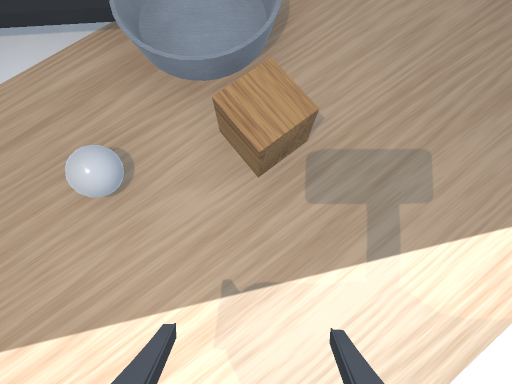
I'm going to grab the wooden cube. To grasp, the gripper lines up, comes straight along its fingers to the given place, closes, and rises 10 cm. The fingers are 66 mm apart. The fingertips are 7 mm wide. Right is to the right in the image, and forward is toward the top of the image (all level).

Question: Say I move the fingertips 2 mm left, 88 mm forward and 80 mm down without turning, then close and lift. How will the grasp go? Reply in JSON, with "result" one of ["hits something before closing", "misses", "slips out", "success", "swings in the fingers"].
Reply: {"result": "misses"}
